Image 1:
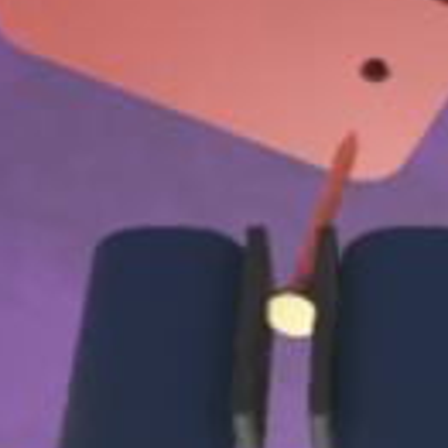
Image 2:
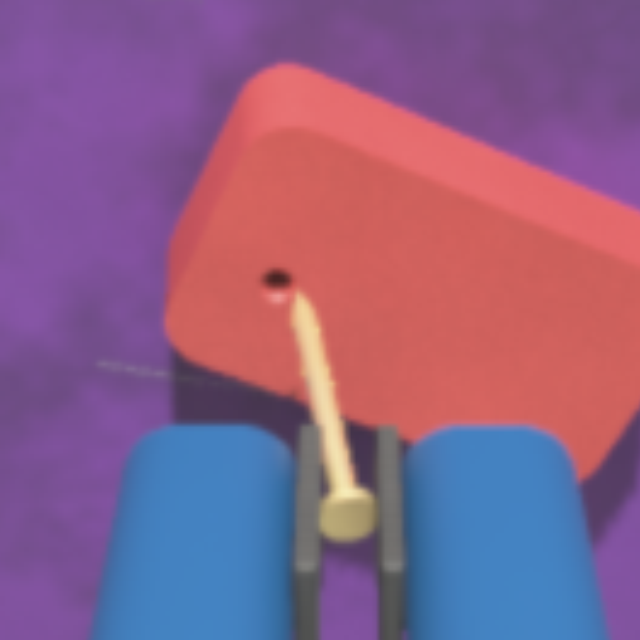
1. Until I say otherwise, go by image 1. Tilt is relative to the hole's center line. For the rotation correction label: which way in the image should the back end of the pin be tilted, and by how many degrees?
Right, 6.4°
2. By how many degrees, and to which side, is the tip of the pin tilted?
6.4° to the right
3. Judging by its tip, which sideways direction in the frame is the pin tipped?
Right
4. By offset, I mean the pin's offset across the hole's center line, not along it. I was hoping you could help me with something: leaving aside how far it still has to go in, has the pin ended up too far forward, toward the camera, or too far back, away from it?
back
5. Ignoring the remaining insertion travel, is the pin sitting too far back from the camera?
Yes.
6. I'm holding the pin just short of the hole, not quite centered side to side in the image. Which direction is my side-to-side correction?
Rightward.
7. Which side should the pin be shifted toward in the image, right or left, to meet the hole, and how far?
Right, 1.3 mm
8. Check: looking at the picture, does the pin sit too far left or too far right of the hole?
Too far left
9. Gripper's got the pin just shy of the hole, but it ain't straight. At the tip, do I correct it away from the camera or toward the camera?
Toward
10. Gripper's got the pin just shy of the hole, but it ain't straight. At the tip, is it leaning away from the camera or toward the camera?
Away
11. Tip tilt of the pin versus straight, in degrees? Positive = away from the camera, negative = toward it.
+5.9°
